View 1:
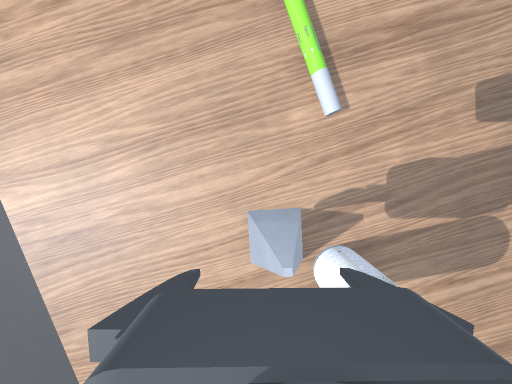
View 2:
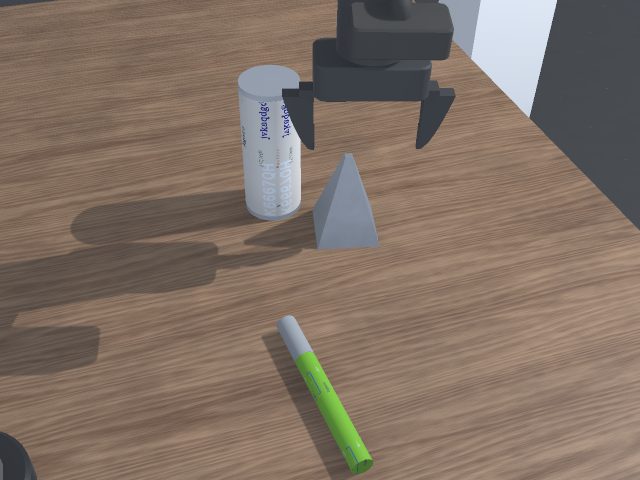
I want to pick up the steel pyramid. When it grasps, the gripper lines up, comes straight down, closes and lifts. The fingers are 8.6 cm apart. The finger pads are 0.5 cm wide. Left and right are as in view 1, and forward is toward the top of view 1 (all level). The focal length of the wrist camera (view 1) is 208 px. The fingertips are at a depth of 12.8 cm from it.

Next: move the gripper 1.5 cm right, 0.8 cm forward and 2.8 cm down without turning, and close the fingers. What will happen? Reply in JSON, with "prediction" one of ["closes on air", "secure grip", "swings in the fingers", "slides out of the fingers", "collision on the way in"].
{"prediction": "closes on air"}

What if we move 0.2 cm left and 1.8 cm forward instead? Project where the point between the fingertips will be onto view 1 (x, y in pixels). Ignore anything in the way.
(267, 243)

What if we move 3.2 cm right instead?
(321, 271)

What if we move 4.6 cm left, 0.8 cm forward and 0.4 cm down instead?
(196, 256)

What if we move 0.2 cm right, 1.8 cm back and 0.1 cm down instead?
(273, 297)
